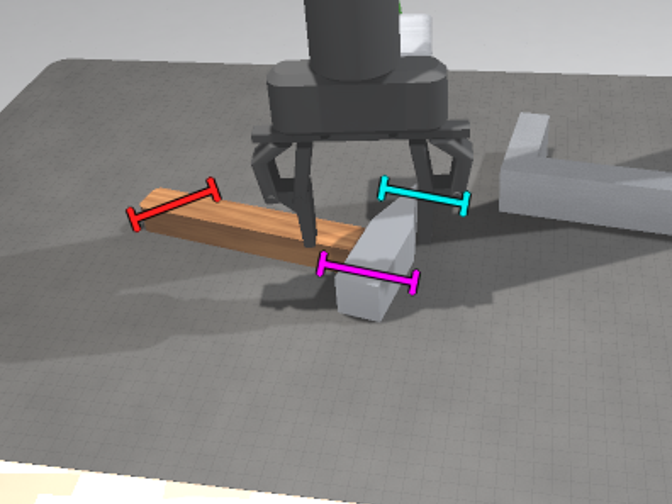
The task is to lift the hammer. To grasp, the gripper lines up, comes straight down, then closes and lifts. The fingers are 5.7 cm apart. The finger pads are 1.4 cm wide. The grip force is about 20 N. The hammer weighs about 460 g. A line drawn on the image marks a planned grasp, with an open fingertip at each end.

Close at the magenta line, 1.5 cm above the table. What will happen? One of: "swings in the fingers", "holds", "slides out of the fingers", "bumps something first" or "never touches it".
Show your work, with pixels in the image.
Open fingertips: (321, 263) and (414, 282)
Way in: clear.
The fingers overlap it by 1.0 cm from their tips.
Width at the pads: 2.5 cm
Once gripped, the pads press on it head-on.
Weight: about 460 g
Center of mass: (370, 253), 2.2 cm horizontally from the middle of where it's gripped
The pads can hold that.
Answer: holds
